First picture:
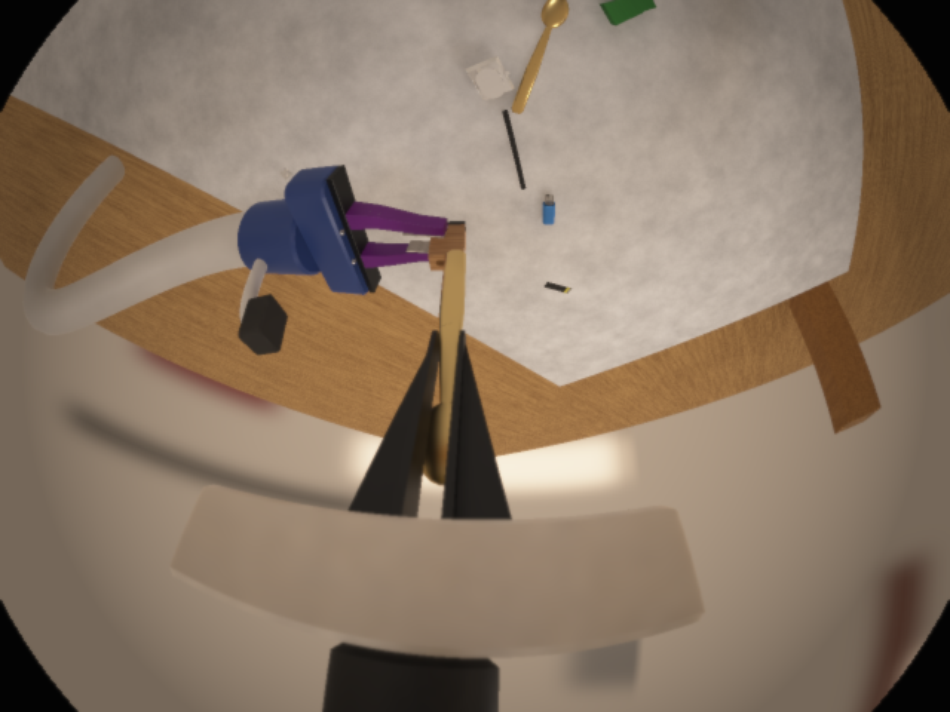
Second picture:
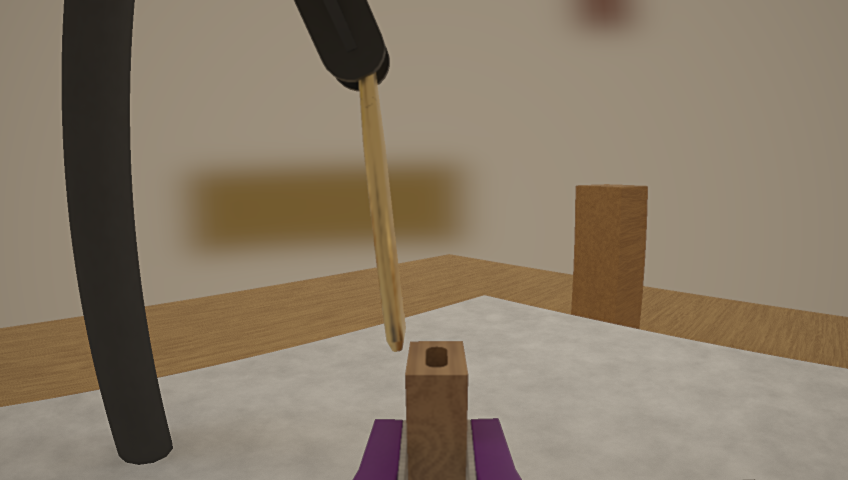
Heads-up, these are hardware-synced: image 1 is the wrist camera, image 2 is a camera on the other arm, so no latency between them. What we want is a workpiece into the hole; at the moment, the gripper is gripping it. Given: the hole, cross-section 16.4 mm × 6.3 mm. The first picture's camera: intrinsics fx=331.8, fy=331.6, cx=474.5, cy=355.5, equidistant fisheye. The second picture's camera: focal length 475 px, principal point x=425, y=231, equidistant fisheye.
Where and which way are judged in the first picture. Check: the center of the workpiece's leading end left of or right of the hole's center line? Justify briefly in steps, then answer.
Leading end at x=455, y=251, hole at x=446, y=262
Gap along the axis ≈ 0.3 mm
Pushed straight in, it lands at x=455, y=251
Its miss has a component of 8.2 px right
Scale that way ≈ 1.37 px/mm
Offset = 8.2 / 1.37 = 6.0 mm
So: right
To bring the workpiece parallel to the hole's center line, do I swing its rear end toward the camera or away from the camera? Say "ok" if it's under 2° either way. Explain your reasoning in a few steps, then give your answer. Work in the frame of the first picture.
If it were straight, the workpiece would be seen about 43° from end-on
It's seen about 38° from end-on
Its rear end leans 43 - 38 = 5° toward the camera, so its leading end points away from the camera
So: away
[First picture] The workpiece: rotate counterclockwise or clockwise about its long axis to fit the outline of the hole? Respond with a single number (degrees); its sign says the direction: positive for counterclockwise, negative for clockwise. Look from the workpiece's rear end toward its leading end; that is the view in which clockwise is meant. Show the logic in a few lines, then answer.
Across its leading end, its midline runs from x=449, y=252 to x=462, y=251
Matched to the hole, that would run from x=449, y=251 to x=462, y=251
So it's rolled about 0°
So: 0
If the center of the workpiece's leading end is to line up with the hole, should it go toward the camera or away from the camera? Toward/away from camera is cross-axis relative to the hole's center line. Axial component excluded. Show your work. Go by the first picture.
The first picture: leading end at x=455, y=251, hole at x=446, y=262
The second picture: leading end at x=398, y=346, hole at x=436, y=356
Let g be the gap along the axis, d the offset away from the first picture's camera, and s the offset to the right in the first picture
s ≈ 5.9 mm
In the first picture it looks -8.6 mm out along the axis: 0.71 g + 0.71 d - 0.01 s = -8.6
In the second picture it looks -11.4 mm across the axis (right is positive): 0.99 d + 0.13 s = -11.4
Solving: g = 0.3 mm, d = -12.3 mm
So: away
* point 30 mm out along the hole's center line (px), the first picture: x=444, y=293
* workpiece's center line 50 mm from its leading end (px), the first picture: x=452, y=301
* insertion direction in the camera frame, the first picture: [0.01, -0.87, 0.49]
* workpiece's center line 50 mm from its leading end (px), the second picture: x=377, y=177
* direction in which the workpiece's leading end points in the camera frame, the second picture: [0.11, 0.99, 0.10]
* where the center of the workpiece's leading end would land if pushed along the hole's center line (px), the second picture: x=398, y=347
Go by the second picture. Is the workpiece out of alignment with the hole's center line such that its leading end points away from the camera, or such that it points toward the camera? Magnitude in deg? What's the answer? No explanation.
toward, 1°
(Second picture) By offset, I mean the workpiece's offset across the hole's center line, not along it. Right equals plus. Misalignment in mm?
-11.1 mm
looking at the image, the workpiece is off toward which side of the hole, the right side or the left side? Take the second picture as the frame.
the left side
